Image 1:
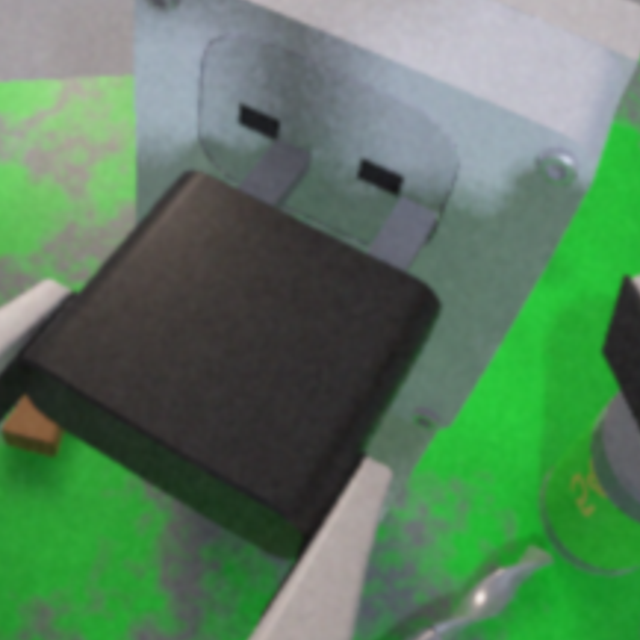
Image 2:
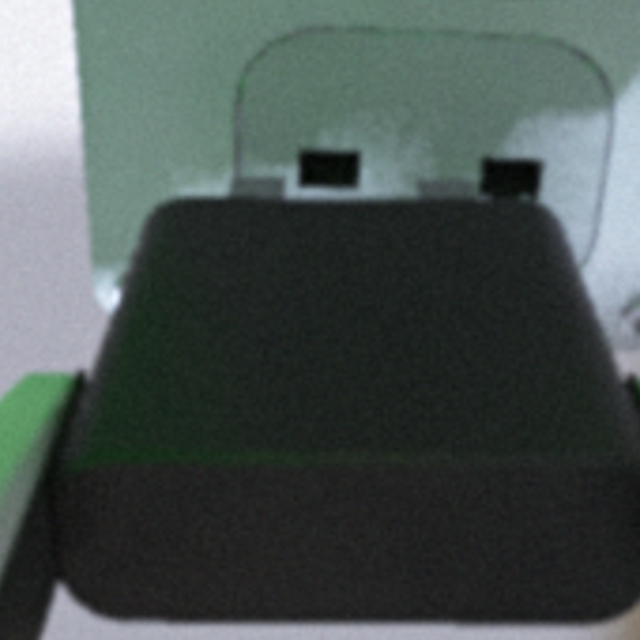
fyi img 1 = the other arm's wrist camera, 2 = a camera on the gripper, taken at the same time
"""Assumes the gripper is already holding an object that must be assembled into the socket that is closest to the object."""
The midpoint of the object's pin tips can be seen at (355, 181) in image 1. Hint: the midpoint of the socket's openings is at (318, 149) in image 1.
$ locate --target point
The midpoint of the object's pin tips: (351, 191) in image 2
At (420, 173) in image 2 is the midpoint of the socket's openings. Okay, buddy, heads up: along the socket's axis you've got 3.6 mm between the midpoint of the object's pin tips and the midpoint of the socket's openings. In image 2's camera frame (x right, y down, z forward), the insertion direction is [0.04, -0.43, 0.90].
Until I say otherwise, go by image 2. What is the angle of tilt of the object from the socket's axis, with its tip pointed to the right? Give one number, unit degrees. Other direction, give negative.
-2
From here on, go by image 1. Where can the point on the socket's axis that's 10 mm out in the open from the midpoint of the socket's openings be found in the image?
(291, 190)
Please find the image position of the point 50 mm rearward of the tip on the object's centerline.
(180, 428)
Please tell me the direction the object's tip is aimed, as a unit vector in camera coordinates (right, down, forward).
[0.54, -0.59, 0.60]
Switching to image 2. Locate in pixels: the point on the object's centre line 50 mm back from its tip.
(356, 486)
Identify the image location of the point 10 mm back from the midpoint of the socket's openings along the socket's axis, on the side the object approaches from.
(422, 212)
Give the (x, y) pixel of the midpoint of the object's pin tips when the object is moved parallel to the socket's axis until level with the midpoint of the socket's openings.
(352, 177)
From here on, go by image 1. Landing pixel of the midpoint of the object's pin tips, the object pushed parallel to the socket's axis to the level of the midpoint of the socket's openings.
(364, 166)
